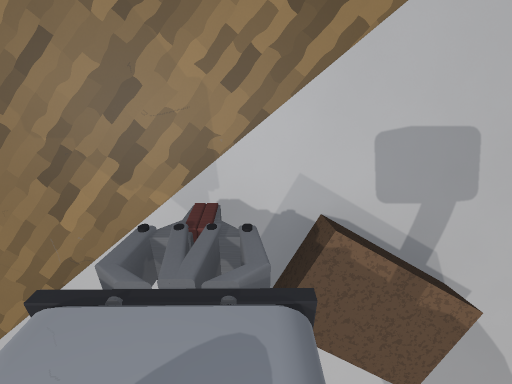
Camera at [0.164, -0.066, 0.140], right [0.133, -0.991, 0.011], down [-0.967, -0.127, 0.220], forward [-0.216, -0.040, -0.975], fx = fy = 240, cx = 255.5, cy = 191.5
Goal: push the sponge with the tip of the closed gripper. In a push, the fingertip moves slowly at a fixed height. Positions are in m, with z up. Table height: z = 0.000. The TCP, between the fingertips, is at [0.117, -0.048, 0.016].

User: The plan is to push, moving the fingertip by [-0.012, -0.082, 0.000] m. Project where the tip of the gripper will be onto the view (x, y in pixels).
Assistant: [350, 259]

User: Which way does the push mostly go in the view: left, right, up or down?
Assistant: right

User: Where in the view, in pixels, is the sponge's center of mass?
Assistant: [366, 302]

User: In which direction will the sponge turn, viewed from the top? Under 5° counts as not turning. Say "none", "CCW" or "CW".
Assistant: CW
